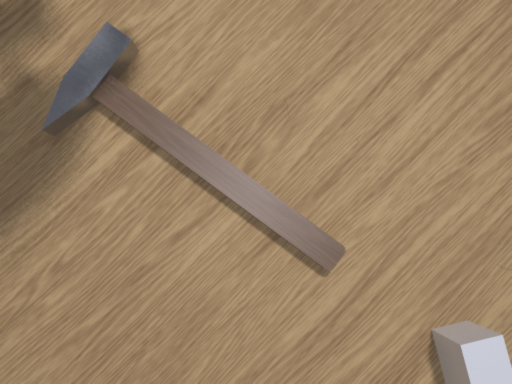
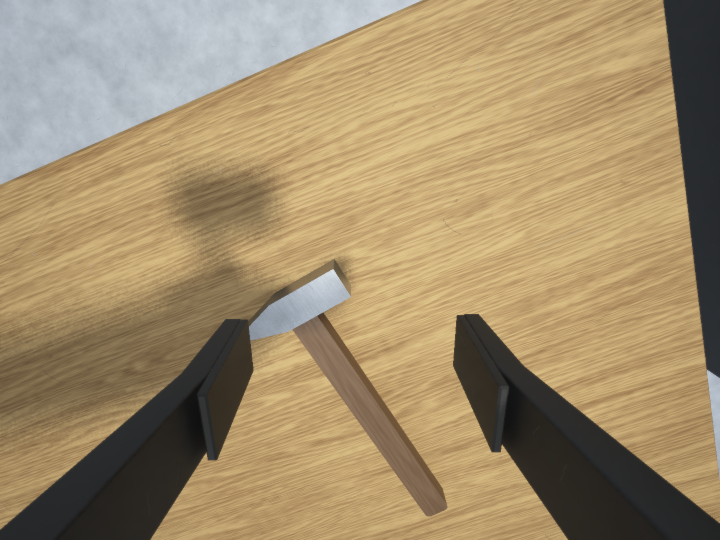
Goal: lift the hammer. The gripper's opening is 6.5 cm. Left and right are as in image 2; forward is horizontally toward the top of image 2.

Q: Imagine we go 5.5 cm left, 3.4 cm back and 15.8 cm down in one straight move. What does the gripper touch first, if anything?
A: The hammer
